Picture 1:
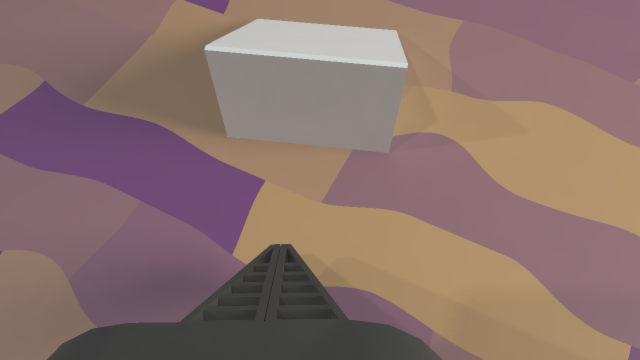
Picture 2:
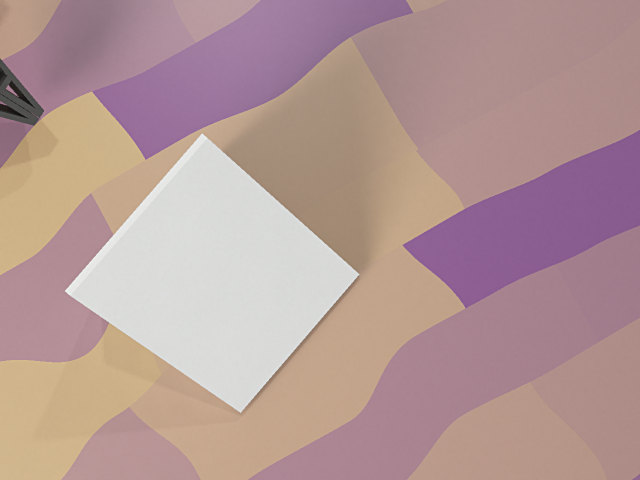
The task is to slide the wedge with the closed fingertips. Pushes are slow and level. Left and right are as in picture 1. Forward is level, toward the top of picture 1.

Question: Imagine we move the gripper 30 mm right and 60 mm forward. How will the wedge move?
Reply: It slides, and turns counterclockwise by about 20° (seen from above).

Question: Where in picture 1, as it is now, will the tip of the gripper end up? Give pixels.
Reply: (371, 109)

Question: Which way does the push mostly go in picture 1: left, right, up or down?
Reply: up
